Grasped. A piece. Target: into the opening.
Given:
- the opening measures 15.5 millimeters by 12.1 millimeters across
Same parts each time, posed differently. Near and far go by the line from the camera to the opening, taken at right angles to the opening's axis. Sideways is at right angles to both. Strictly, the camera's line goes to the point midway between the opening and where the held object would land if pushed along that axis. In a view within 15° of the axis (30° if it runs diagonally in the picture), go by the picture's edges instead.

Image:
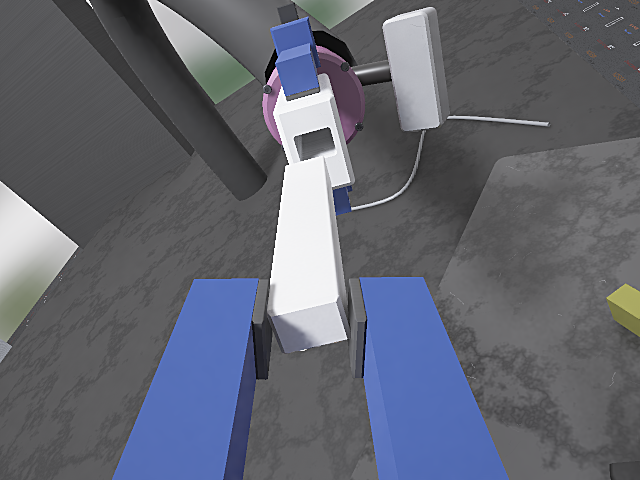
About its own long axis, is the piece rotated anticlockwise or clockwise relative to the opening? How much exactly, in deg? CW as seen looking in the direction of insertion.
0°
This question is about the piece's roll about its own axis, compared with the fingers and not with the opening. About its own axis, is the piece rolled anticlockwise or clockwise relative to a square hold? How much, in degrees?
anticlockwise, 15°
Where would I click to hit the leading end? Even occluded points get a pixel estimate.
(308, 174)
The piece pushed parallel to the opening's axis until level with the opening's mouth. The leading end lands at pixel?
(308, 155)

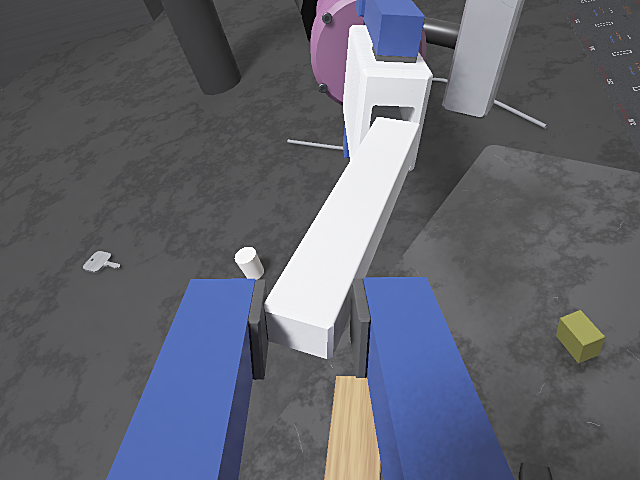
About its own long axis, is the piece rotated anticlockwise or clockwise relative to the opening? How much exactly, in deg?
anticlockwise, 3°
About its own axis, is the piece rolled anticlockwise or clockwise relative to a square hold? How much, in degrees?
0°
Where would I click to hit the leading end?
(396, 134)
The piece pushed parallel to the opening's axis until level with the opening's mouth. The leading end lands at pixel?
(391, 117)
